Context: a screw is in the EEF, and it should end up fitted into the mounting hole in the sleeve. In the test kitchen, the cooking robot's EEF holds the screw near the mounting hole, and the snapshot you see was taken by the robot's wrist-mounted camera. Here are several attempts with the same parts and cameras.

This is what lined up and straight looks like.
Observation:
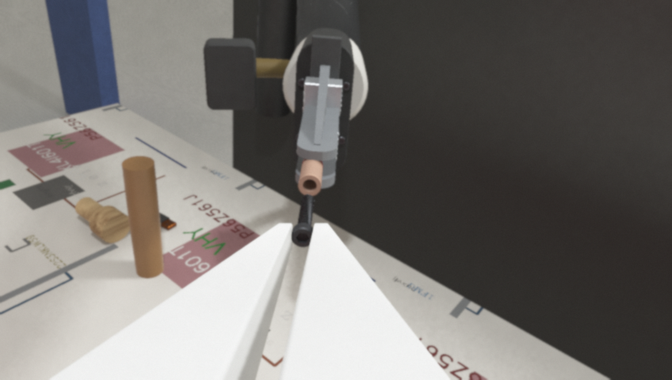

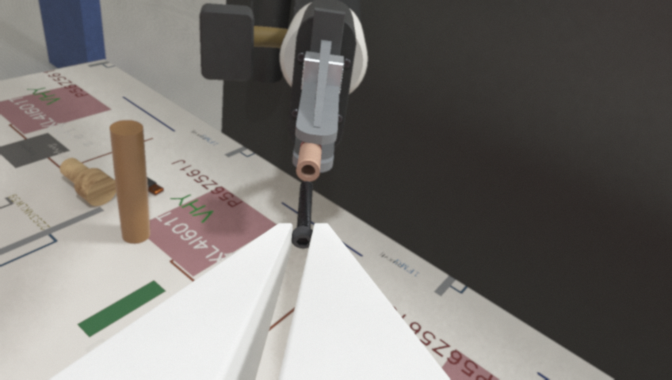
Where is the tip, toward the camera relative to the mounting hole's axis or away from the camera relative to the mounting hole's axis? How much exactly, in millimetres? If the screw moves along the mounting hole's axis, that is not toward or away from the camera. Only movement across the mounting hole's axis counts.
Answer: Away, 0.2 mm
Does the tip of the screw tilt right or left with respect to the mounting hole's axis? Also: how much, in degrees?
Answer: Left, 2°
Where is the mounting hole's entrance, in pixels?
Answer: [308, 171]

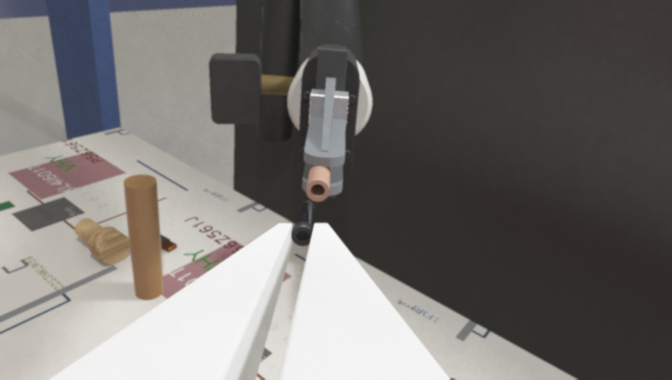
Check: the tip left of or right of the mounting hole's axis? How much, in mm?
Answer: Left, 3.0 mm
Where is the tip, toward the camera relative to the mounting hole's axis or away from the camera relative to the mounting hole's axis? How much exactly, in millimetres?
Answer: Away, 3.8 mm
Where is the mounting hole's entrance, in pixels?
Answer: [317, 190]
